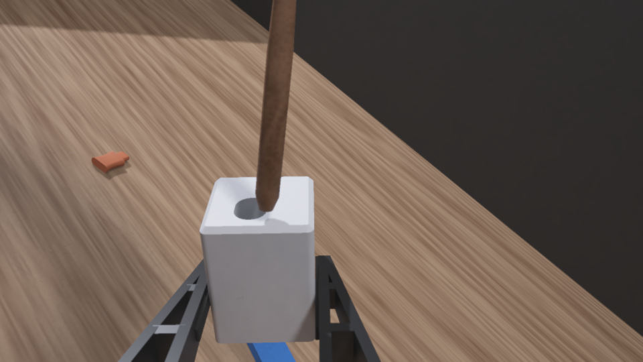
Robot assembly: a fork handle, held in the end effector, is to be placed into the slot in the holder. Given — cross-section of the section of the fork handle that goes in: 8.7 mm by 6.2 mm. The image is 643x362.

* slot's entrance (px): (250, 208)
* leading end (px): (265, 208)
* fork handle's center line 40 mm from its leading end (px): (279, 54)
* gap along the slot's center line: 3.1 mm
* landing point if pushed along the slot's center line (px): (266, 217)
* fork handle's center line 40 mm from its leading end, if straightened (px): (255, 59)
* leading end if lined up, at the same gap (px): (249, 198)

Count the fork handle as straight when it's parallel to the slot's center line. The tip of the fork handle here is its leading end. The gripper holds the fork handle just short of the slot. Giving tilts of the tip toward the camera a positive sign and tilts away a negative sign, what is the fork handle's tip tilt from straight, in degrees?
+9°

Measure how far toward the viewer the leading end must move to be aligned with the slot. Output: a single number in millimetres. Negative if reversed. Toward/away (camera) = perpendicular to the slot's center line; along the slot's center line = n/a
-5.4

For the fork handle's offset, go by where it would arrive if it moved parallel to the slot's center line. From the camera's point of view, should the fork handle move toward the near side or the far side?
Toward the far side.

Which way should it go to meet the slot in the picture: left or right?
Left

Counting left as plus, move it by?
4.1 mm

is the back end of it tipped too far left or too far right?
right

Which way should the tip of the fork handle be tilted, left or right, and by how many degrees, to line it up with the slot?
Right, 9 degrees
